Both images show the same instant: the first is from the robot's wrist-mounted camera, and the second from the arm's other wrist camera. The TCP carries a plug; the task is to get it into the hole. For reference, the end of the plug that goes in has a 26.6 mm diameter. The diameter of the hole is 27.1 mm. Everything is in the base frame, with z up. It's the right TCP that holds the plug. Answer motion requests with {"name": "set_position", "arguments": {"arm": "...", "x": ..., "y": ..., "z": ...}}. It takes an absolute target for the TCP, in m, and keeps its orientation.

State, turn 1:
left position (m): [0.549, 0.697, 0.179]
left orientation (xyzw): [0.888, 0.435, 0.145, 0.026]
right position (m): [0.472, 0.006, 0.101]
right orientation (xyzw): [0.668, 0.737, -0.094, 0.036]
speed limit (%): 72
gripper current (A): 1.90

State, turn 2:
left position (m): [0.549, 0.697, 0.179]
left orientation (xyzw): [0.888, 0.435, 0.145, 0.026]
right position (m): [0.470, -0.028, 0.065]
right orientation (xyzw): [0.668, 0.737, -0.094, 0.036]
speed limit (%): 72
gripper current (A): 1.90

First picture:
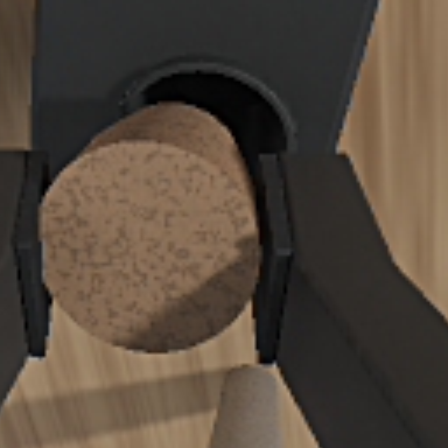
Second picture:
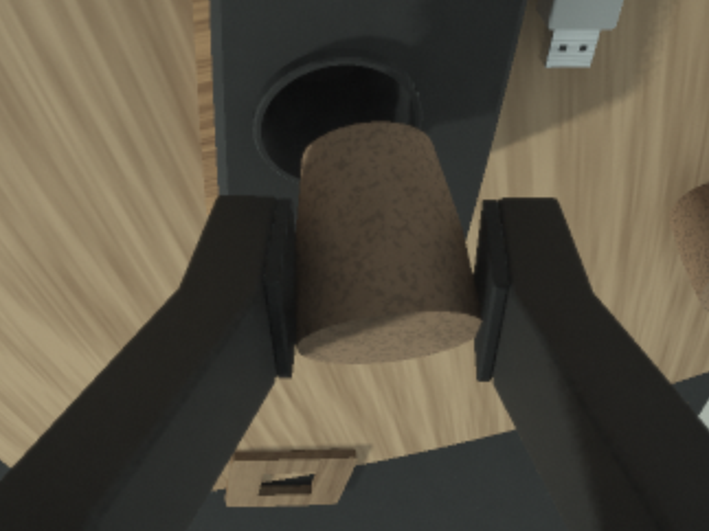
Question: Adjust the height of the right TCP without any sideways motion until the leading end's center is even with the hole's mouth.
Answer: {"name": "set_position", "arguments": {"arm": "right", "x": 0.470, "y": -0.028, "z": 0.057}}
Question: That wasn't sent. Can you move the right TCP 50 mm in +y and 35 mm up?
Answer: {"name": "set_position", "arguments": {"arm": "right", "x": 0.470, "y": 0.022, "z": 0.100}}
